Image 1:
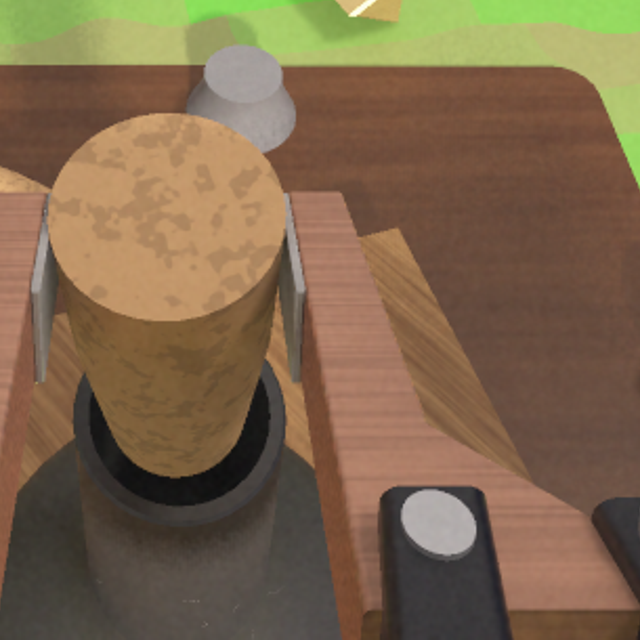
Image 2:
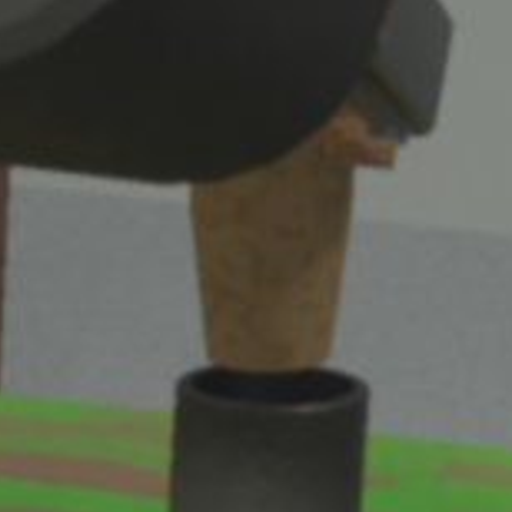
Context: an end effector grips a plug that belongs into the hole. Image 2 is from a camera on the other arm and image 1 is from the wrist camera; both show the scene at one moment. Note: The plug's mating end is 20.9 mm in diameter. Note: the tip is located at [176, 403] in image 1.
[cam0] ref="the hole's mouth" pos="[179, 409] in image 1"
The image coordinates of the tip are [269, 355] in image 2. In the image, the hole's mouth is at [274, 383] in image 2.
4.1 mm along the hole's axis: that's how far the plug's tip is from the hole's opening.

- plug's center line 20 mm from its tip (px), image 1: [171, 314]
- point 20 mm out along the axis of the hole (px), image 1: [180, 316]
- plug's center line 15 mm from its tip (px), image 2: [271, 243]
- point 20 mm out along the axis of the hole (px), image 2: [283, 235]
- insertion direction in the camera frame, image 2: [-0.09, 0.99, 0.10]
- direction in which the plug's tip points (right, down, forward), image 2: [-0.05, 0.99, 0.13]
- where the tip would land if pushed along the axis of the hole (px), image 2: [267, 385]
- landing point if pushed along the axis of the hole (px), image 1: [176, 420]
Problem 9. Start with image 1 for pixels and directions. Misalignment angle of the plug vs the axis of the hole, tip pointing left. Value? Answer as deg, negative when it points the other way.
-2
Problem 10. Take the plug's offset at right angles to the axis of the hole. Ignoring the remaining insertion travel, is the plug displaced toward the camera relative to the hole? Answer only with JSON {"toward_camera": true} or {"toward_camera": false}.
{"toward_camera": true}
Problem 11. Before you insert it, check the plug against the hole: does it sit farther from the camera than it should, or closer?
Closer
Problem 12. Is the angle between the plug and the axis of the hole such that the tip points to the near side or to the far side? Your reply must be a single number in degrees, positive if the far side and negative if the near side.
2
